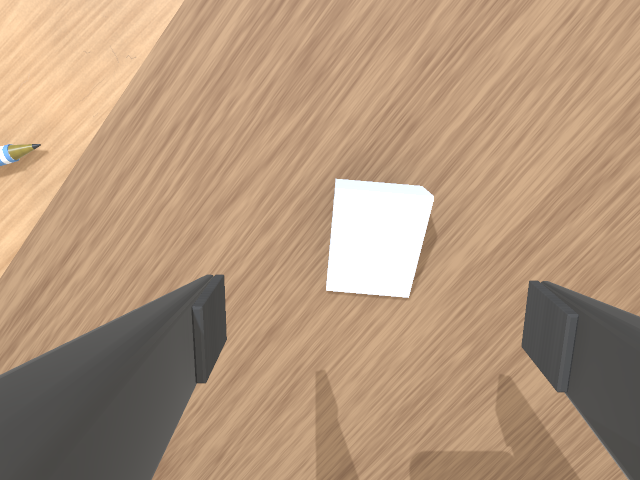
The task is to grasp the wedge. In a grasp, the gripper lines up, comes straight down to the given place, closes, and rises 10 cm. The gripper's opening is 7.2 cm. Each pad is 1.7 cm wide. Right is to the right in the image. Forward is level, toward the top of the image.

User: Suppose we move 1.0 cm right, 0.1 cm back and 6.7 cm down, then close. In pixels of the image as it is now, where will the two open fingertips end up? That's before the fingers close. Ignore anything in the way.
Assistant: [289, 242] and [484, 246]

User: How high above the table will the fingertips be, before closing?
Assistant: 2.0 cm

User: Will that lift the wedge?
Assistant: No

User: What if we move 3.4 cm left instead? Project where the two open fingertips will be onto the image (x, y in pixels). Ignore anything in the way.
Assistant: [87, 305] and [381, 312]

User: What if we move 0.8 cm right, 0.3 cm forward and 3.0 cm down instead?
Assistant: [273, 259] and [516, 264]

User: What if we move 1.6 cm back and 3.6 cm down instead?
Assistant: [251, 311] and [478, 316]

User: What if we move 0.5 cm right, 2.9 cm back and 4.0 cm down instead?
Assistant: [270, 342] and [486, 347]

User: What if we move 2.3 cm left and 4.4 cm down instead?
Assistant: [185, 256] and [404, 259]

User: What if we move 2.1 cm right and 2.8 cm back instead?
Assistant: [313, 412] and [598, 419]

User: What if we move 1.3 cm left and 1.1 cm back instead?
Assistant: [176, 349] and [466, 355]

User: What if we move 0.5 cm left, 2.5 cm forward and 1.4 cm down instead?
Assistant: [213, 196] and [493, 200]
